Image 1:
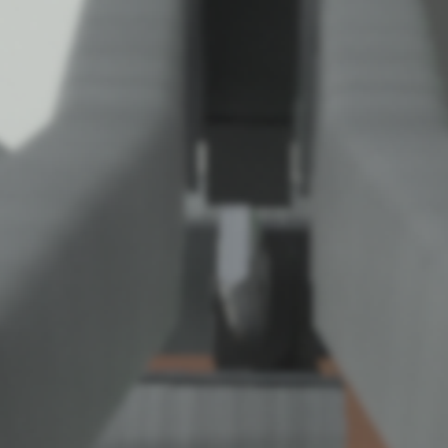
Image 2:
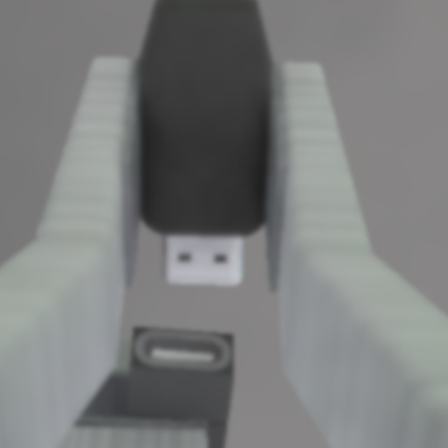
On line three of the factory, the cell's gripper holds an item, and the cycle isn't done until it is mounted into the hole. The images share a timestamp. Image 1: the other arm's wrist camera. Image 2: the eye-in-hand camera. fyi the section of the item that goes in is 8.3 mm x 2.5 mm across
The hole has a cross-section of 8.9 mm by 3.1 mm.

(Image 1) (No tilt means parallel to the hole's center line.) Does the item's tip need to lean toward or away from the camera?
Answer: It needs to lean toward the camera.
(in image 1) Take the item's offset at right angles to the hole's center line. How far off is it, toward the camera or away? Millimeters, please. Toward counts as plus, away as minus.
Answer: -1 mm
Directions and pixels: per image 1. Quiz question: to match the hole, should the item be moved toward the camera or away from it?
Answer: Toward it
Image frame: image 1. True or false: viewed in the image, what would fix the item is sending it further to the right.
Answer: True
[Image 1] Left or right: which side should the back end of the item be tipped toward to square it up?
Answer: Left
